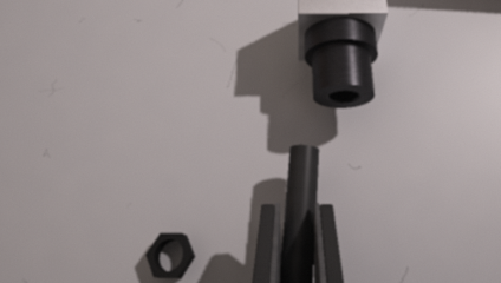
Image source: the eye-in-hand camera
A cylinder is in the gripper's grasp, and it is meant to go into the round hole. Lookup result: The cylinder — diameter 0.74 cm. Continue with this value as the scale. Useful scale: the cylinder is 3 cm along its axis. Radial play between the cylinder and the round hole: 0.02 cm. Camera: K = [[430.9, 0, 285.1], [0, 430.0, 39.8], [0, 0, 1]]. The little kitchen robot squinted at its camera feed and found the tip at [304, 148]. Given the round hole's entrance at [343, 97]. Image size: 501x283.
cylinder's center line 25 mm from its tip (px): [297, 261]
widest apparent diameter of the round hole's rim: 30 px
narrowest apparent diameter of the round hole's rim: 12 px
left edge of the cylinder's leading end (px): [289, 148]
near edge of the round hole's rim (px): [344, 91]
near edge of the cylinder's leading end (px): [303, 144]
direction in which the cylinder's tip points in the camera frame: [0.08, -0.87, 0.49]
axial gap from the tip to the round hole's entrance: 13 mm
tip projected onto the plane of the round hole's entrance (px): [303, 100]
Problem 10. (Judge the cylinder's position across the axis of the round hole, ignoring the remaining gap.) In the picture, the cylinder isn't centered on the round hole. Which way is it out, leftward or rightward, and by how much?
Leftward, 10 mm
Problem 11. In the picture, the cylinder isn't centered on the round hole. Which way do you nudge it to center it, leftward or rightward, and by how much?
Rightward, 10 mm
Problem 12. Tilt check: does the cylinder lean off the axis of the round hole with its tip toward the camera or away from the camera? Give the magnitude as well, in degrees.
toward, 1°
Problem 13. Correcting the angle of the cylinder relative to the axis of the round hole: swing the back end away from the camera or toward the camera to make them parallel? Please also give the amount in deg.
toward, 1°
